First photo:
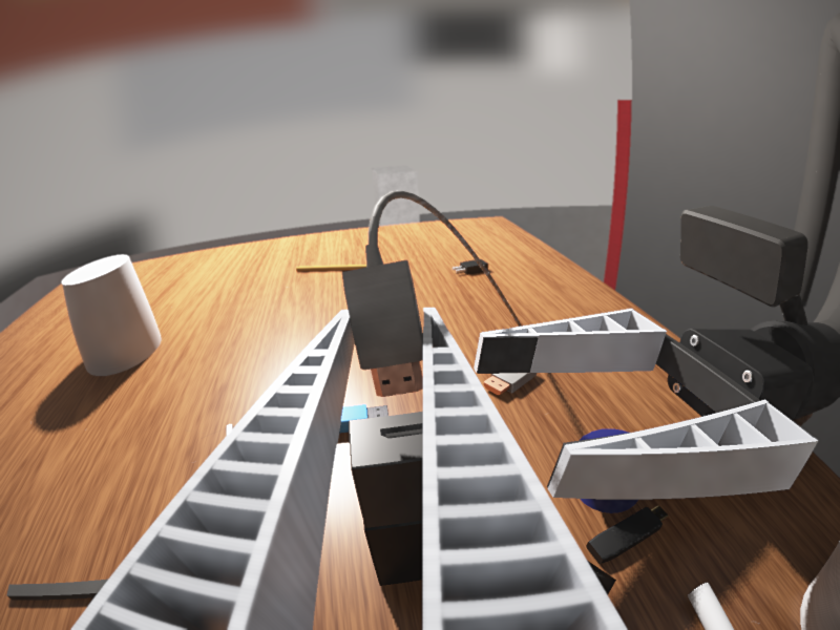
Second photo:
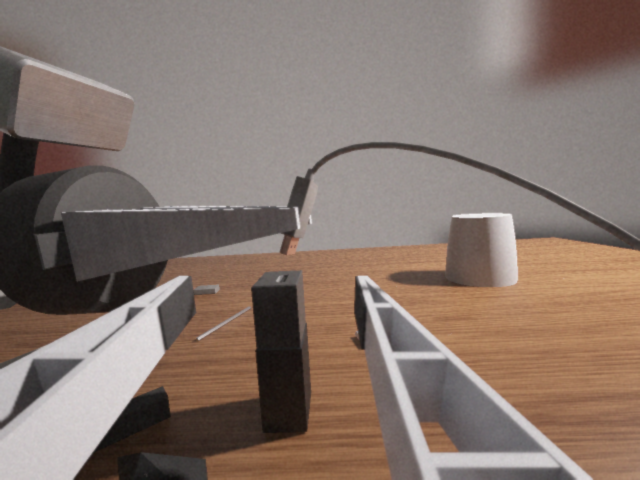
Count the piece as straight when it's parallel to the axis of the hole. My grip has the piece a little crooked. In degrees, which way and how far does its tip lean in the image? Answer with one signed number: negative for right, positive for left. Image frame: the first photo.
-6°

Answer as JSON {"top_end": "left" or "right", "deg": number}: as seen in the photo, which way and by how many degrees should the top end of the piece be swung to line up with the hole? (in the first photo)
{"top_end": "right", "deg": 6}

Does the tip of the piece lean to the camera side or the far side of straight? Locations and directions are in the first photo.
It leans to the camera side, by 20°.

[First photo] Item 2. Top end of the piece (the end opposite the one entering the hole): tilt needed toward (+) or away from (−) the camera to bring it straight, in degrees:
20°

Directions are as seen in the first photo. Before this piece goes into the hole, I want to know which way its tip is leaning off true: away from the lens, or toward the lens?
Toward the lens

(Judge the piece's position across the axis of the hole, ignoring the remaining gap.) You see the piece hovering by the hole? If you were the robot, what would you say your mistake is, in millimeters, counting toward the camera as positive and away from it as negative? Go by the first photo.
-3.0 mm

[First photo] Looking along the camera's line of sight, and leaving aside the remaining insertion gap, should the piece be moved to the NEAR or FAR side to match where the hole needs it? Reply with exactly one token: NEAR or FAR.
NEAR

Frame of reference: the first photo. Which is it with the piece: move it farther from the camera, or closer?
Move it closer to the camera, 3.0 mm.
